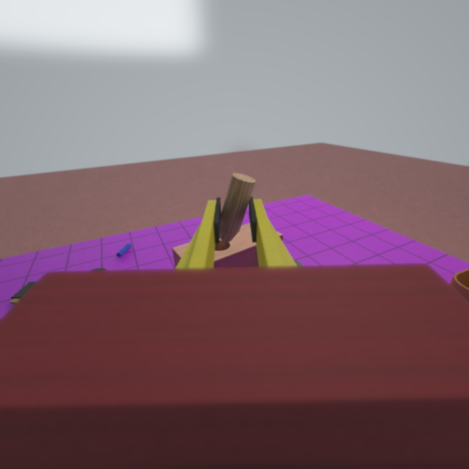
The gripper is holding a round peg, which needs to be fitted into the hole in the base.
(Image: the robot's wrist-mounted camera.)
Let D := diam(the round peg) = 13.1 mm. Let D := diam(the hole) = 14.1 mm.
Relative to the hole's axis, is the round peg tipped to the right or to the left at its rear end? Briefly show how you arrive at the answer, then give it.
Leading end at (225, 238)
30 mm back along its center line: (239, 192)
If it were straight, that would be at (223, 189)
The difference has a component of 16.3 px to the right
At about 1.85 px/mm, that's 16.3 / 1.85 = 8.8 mm
Its rear end leans asin(8.8 / 30) = 17° that way, so its leading end points to the left
=> right
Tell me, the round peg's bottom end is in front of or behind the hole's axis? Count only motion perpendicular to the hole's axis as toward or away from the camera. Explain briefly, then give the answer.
Leading end at (225, 238), hole at (219, 245)
Gap along the axis ≈ 12.8 mm
Pushed straight in, it lands at (226, 256)
Its miss has a component of 11.6 px toward the viewer
Scale that way ≈ 0.82 px/mm
Offset = 11.6 / 0.82 = 14.1 mm
=> in front
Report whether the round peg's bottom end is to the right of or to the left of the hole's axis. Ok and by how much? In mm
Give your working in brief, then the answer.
Leading end at (225, 238), hole at (219, 245)
Gap along the axis ≈ 12.8 mm
Pushed straight in, it lands at (226, 256)
Its miss has a component of 5.8 px to the right
Scale that way ≈ 1.55 px/mm
Offset = 5.8 / 1.55 = 3.7 mm
=> 3.7 mm right
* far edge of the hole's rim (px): (219, 240)
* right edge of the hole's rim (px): (230, 244)
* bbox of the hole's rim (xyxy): [209, 240, 230, 250]
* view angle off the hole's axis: 59 degrees
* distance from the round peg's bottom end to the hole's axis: 14.7 mm
